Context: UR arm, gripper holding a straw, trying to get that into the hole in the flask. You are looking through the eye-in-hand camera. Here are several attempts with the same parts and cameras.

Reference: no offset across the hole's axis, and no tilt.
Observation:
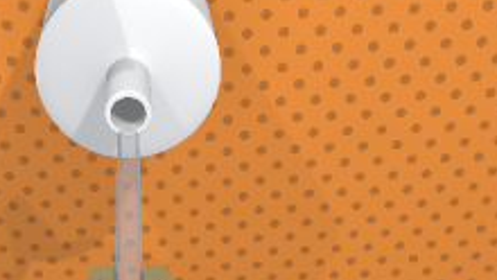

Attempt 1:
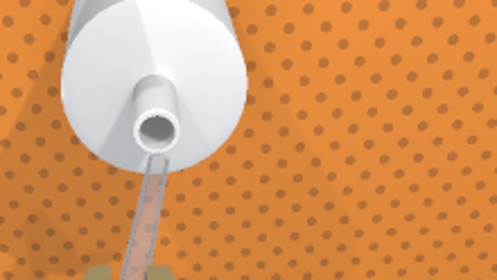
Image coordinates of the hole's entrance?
(157, 132)

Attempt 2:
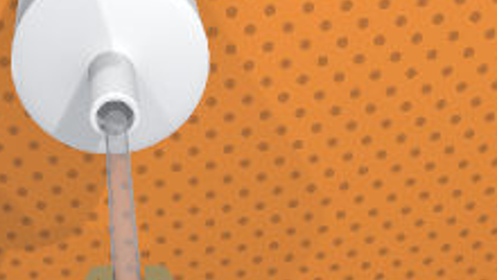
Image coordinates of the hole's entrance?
(115, 117)

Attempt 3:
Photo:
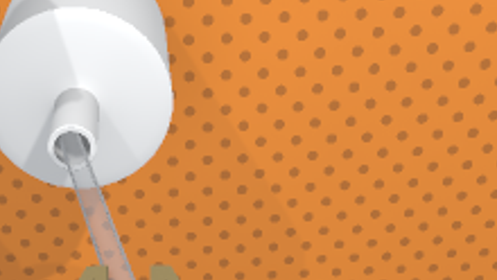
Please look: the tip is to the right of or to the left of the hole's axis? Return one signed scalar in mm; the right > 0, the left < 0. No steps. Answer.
-0.8
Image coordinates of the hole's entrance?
(72, 148)
